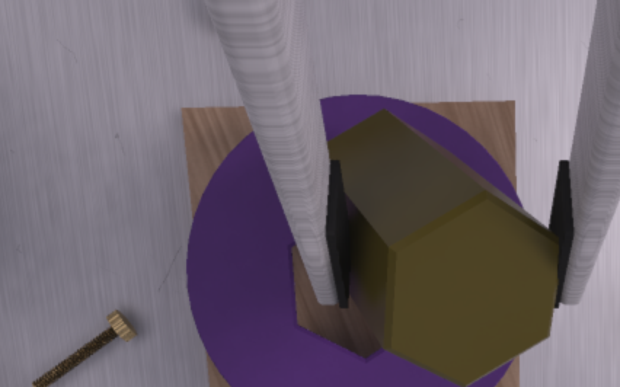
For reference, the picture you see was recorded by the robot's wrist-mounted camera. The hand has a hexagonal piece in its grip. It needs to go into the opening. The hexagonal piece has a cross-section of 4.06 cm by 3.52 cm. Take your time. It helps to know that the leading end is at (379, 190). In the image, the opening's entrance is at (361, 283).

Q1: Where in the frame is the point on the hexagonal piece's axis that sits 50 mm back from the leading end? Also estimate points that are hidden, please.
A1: (442, 260)
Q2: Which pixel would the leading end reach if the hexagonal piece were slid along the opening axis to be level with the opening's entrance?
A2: (376, 192)
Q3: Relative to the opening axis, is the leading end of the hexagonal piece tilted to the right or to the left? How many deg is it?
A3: left, 12°
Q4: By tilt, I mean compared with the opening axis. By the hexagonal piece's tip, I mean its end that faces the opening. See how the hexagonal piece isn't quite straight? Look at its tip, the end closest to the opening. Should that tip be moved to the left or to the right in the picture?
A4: Right
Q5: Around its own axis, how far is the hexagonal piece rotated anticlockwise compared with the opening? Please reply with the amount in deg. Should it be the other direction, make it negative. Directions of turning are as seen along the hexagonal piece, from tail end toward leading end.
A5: -3
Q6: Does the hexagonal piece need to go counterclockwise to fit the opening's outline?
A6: Yes
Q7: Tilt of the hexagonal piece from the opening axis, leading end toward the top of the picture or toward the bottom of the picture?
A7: up
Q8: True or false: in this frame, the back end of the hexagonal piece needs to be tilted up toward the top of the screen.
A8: True
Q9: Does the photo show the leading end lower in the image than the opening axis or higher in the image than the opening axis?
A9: higher
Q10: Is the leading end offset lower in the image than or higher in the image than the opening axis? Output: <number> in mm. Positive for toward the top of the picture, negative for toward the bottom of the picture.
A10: 24
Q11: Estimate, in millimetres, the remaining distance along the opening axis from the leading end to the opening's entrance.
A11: Hard to tell when looking along the axis: about 8 to 34 mm. A side view would settle it.
